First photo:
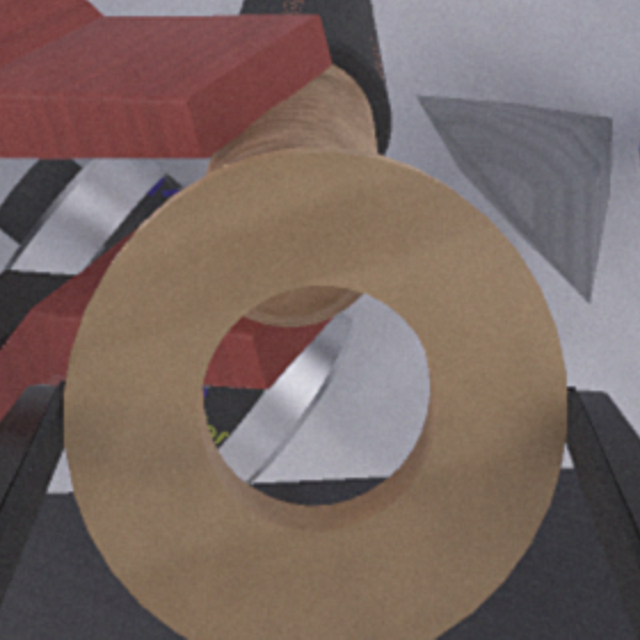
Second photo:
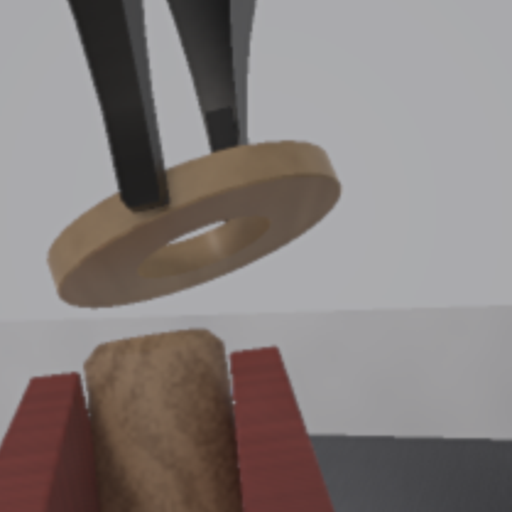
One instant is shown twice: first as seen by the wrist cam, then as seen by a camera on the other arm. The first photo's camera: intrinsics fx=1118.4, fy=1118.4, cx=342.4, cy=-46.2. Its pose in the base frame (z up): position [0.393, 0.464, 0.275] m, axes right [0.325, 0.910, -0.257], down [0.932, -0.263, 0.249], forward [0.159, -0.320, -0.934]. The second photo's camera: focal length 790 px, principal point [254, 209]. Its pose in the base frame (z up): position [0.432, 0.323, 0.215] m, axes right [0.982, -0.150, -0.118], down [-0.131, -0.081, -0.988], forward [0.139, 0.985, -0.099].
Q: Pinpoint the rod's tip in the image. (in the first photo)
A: [288, 244]

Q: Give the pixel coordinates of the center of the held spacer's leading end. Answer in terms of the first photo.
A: [316, 388]

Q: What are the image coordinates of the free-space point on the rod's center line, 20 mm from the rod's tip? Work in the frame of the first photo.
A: [278, 364]

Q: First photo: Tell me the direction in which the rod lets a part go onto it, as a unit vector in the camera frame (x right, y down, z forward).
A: [-0.01, -0.16, 0.99]

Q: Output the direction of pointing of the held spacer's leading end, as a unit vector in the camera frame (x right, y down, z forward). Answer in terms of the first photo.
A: [-0.07, 0.08, 0.99]

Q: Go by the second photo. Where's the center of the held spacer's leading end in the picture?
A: [205, 248]

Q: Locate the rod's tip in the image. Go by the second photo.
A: [152, 336]

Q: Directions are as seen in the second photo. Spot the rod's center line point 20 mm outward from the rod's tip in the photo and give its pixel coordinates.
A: [132, 182]

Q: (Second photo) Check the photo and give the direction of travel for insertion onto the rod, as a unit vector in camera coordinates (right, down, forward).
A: [0.16, 0.97, -0.18]

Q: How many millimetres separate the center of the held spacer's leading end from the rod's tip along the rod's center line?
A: 10.1 mm

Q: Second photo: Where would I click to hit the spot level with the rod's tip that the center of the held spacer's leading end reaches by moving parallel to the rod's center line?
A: [216, 326]

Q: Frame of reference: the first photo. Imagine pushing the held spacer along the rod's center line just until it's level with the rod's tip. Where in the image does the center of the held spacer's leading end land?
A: [318, 326]

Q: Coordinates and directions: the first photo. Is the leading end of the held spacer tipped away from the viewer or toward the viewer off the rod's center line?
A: away

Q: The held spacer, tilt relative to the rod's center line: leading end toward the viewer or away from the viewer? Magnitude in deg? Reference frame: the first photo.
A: away, 14°

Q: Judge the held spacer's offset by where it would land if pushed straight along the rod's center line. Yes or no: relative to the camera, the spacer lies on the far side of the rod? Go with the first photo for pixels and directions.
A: Yes

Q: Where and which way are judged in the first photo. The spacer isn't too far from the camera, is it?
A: Yes, it is.

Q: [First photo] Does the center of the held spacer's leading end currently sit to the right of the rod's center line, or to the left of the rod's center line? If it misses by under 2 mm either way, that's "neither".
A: right

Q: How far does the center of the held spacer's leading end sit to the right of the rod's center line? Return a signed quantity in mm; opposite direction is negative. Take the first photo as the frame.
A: 3.0
